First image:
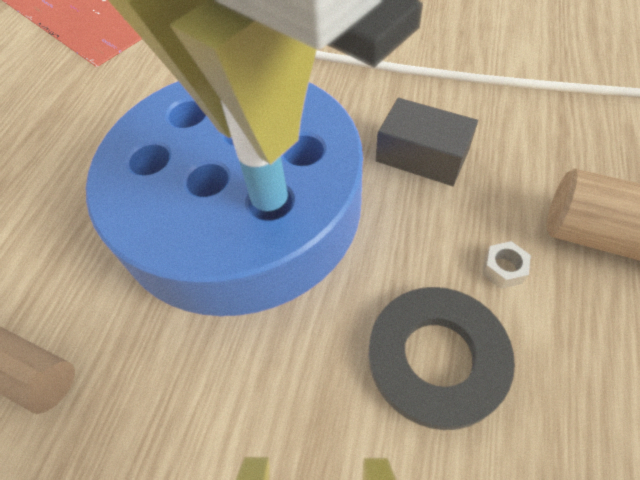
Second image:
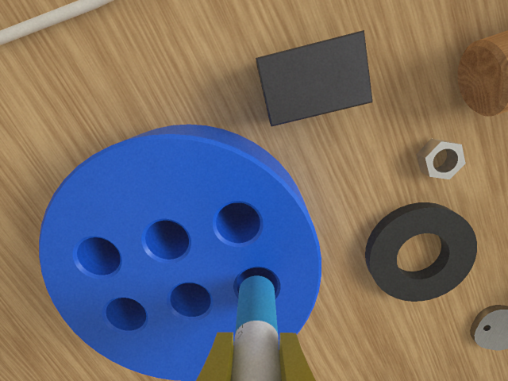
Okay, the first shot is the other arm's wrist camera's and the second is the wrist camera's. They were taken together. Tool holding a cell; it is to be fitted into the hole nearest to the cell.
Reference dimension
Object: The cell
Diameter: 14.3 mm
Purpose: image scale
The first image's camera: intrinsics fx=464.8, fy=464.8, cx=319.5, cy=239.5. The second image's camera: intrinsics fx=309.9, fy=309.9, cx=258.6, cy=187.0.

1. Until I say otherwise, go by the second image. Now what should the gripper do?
It's lined up and straight, so slide it straight in.

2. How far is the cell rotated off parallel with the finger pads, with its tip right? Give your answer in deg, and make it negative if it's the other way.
-0.1
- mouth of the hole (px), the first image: [269, 200]
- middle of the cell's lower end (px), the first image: [269, 196]
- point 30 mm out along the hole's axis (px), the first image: [256, 146]
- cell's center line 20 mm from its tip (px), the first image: [260, 161]
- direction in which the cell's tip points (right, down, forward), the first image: [0.05, 0.53, 0.85]
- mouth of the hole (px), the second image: [257, 287]
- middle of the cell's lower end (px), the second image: [256, 290]
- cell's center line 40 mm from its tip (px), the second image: [256, 378]
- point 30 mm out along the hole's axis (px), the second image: [256, 344]
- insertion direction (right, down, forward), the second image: [0.00, -0.31, 0.95]
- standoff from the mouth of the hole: 2.5 mm
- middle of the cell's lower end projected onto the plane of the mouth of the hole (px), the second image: [256, 286]
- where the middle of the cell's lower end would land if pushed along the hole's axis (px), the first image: [270, 200]
